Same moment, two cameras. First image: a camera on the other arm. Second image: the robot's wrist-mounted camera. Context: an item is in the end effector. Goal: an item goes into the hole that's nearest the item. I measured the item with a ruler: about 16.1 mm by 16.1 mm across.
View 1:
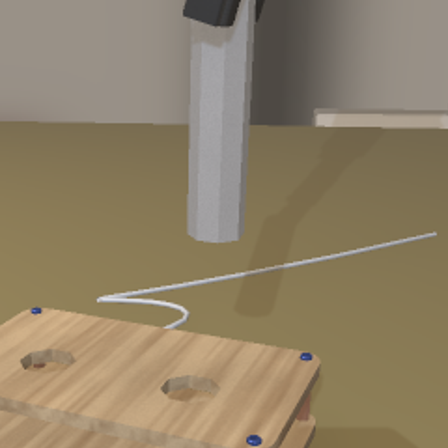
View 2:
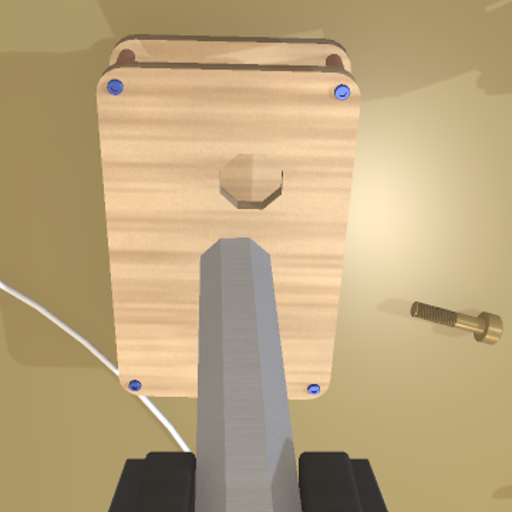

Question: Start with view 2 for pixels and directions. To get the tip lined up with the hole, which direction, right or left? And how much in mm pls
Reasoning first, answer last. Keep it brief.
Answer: Tip at (235, 267), hole at (251, 182)
Gap along the axis ≈ 52.4 mm
Pushed straight in, it lands at (237, 164)
Its miss has a component of 13.5 px left
Scale that way ≈ 3.4 px/mm
Offset = 13.5 / 3.4 = 4.0 mm
Answer: Right, 4.0 mm

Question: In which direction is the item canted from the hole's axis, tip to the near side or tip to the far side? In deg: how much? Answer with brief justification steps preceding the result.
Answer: If it were straight, the item would be seen about 35° from end-on
It's seen about 34° from end-on
Its rear end leans 35 - 34 = 1° to the near side, so its tip points to the far side
Answer: Far side, 1°

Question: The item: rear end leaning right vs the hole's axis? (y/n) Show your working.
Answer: Tip at (235, 267)
50 mm back along its center line: (243, 424)
If it were straight, that would be at (231, 428)
The difference has a component of 11.9 px right
At about 5.63 px/mm, that's 11.9 / 5.63 = 2.1 mm
Its rear end leans asin(2.1 / 50) = 2° that way, so its tip points left
Answer: Yes

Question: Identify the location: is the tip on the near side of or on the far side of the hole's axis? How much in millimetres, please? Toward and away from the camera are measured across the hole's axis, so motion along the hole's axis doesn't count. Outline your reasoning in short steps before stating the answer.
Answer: View 2: tip at (235, 267), hole at (251, 182)
View 1: tip at (215, 233), hole at (190, 388)
Let g be the gap along the axis, d the offset away from view 2's camera, and s the offset to the right in view 2
s ≈ -4.0 mm
In view 2 it looks 19.8 mm out along the axis: 0.48 g + 0.88 d + 0.02 s = 19.8
In view 1 it looks 47.5 mm out along the axis: 0.89 g + 0.15 d - 0.43 s = 47.5
Solving: g = 52.5 mm, d = -6.0 mm
Answer: Near side, 6.0 mm
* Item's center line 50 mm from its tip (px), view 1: (221, 66)
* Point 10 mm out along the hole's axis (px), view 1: (190, 360)
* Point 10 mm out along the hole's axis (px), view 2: (251, 199)
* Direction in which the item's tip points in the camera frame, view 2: [-0.04, -0.50, 0.87]
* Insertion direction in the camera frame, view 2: [0.01, -0.51, 0.86]
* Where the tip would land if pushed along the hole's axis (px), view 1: (211, 386)

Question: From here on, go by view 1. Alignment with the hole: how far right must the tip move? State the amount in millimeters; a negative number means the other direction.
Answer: -6.9
